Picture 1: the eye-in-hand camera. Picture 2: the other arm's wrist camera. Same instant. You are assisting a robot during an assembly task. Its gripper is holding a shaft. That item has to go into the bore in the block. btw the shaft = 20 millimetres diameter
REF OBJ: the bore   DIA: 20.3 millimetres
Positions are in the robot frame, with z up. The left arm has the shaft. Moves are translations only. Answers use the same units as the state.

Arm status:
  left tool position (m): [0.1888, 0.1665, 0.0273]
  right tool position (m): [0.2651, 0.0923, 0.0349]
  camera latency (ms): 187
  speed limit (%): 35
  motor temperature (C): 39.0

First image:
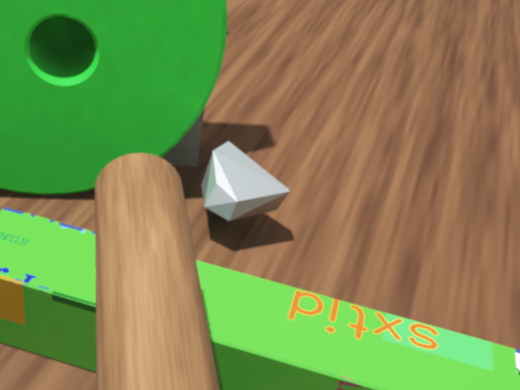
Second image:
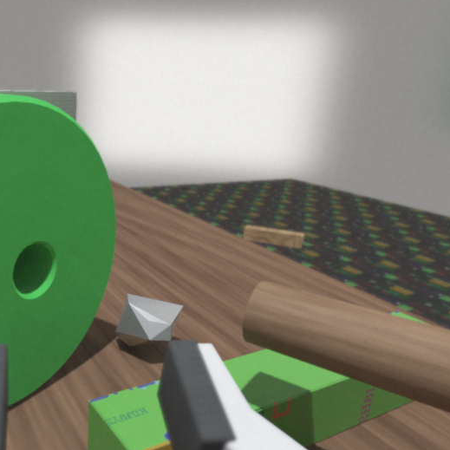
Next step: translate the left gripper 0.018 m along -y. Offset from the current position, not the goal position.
[0.0000, -0.0180, 0.0000]
